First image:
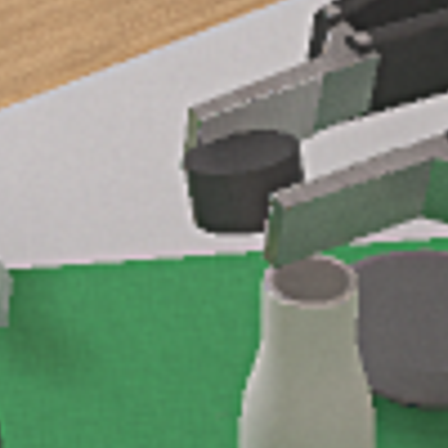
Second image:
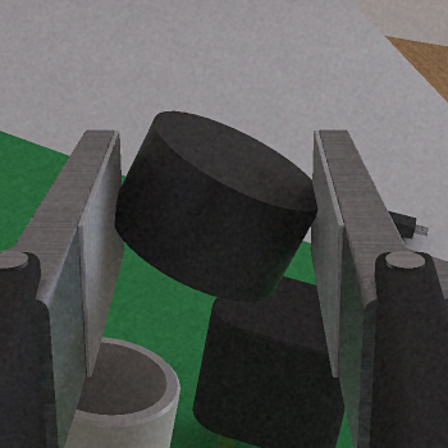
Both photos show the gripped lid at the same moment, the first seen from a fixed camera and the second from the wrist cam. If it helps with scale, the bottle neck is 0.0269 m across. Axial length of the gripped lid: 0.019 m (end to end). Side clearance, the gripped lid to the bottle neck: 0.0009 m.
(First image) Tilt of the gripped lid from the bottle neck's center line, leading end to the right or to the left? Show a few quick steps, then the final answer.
Leading end at (251, 212)
10 mm back along its center line: (245, 179)
If it were straight, that would be at (251, 183)
The difference has a component of 6.1 px to the left
At about 3.6 px/mm, that's 6.1 / 3.6 = 1.7 mm
Its top leans asin(1.7 / 10) = 10° that way, so its leading end points to the right
So: Right
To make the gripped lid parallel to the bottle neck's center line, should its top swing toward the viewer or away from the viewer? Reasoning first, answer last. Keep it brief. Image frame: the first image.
If it were straight, the gripped lid would be seen about 55° from end-on
It's seen about 69° from end-on
Its top leans 69 - 55 = 14° away from the viewer, so its leading end points toward the viewer
So: Toward
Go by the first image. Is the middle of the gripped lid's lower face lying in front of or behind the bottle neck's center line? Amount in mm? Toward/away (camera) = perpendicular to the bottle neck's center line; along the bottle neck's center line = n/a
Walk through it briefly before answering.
The first image: leading end at (251, 212), bottle neck at (310, 279)
The second image: leading end at (193, 246), bottle neck at (103, 376)
Let g be the gap along the axis, d the offset away from the first image's camera, and s the offset to the right in the first image
s ≈ -16.9 mm
In the first image it looks 18.3 mm out along the axis: 0.8 g + 0.59 d + 0.01 s = 18.3
In the second image it looks 24.3 mm out along the axis: 0.84 g - 0.34 d - 0.42 s = 24.3
Solving: g = 21.4 mm, d = 2.3 mm
So: Behind, 2.3 mm
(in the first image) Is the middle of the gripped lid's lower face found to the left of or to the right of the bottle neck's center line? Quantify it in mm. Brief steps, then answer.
Leading end at (251, 212), bottle neck at (310, 279)
Gap along the axis ≈ 21.3 mm
Pushed straight on, it lands at (251, 273)
Its miss has a component of 59.7 px to the left
Scale that way ≈ 3.53 px/mm
Offset = 59.7 / 3.53 = 16.9 mm
So: Left, 16.9 mm
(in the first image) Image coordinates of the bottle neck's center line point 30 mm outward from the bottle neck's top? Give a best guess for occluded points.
(312, 192)
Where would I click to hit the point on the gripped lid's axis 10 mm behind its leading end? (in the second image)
(218, 199)
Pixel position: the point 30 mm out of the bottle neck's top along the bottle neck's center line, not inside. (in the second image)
(128, 218)
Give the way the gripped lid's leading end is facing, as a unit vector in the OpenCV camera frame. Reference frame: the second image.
[-0.44, 0.85, 0.27]
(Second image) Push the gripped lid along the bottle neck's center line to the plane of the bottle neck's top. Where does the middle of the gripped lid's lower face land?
(175, 349)
